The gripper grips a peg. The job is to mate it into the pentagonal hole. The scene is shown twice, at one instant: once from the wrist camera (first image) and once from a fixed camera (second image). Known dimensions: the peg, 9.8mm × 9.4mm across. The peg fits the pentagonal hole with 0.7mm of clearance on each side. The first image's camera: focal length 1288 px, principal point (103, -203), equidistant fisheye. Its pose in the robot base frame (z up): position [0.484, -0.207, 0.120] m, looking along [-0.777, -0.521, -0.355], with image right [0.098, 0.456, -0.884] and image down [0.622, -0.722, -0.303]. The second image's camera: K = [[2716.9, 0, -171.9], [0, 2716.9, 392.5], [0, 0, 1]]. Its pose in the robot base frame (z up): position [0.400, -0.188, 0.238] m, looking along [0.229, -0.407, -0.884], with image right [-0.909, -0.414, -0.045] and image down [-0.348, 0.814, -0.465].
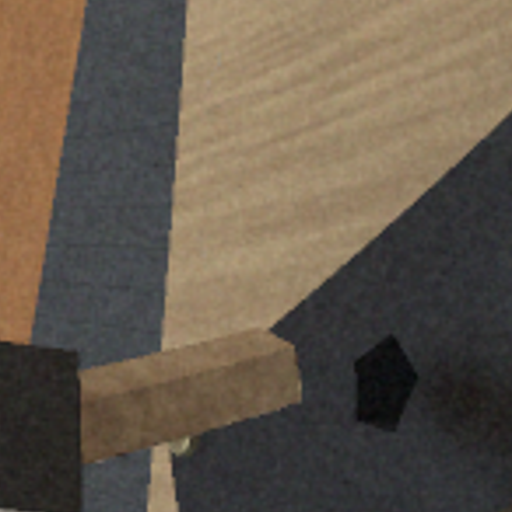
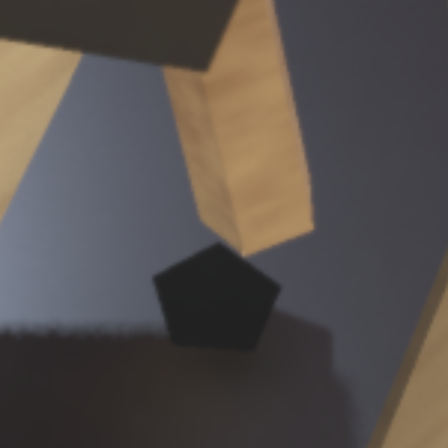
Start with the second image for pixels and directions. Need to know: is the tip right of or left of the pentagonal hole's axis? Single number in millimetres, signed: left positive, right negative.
-3
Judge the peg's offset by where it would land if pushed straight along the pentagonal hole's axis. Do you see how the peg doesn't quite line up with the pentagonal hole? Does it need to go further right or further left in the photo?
It needs to go further left.
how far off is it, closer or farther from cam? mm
farther, 2 mm
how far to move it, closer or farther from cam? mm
closer, 2 mm
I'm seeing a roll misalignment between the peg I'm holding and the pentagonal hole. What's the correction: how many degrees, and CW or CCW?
23° CW
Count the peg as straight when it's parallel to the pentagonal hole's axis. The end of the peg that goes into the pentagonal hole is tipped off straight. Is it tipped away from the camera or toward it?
toward
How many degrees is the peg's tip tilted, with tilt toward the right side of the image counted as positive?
16°
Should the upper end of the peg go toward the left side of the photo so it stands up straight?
No
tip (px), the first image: (279, 369)
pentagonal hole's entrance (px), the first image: (382, 384)
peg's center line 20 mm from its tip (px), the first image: (119, 413)
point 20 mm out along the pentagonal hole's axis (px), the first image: (230, 370)
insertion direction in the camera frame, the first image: [0.88, 0.30, 0.35]
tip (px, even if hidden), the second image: (262, 216)
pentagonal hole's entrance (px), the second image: (215, 299)
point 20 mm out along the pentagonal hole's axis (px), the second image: (235, 179)
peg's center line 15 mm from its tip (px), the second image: (233, 89)
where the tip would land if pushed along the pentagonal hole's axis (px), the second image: (250, 286)
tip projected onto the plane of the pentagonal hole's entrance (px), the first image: (365, 377)
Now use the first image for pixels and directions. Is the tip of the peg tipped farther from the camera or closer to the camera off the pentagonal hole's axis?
farther
